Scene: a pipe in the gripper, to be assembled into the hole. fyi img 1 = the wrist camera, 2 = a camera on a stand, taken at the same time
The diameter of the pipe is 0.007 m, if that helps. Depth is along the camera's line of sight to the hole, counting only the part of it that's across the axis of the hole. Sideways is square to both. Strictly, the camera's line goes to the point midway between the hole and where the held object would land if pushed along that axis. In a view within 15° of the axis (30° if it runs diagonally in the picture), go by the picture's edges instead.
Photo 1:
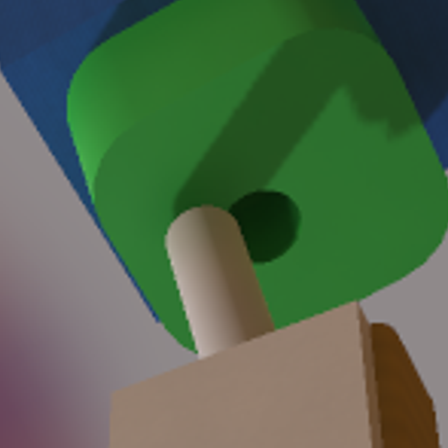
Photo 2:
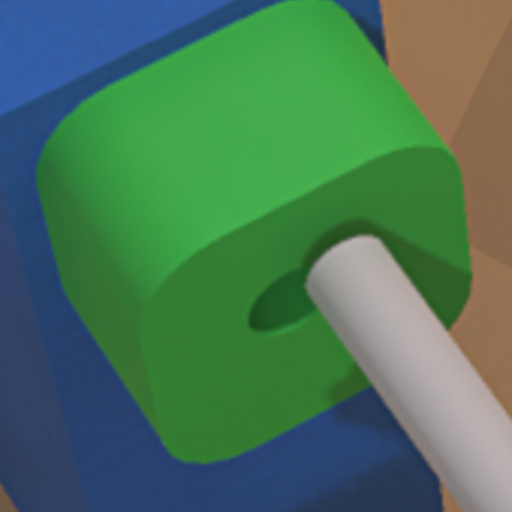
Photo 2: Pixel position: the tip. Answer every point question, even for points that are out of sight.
(345, 269)

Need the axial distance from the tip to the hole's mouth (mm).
2.9

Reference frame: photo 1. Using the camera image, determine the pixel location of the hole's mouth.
(261, 227)

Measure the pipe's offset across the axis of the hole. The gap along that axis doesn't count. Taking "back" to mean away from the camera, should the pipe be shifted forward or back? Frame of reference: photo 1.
back

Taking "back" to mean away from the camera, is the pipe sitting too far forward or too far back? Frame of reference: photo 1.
too far forward

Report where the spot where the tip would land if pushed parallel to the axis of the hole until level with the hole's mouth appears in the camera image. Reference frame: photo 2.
(327, 243)

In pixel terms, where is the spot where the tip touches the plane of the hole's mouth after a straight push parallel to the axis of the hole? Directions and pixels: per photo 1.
(197, 223)

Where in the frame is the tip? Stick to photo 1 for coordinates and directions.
(203, 239)

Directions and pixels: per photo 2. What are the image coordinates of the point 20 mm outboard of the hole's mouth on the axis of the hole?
(418, 482)

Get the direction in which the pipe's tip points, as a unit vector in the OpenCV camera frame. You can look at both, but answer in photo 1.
[-0.16, -0.64, 0.75]

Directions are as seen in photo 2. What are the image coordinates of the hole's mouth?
(292, 300)

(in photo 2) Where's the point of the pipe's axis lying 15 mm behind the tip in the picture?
(441, 402)
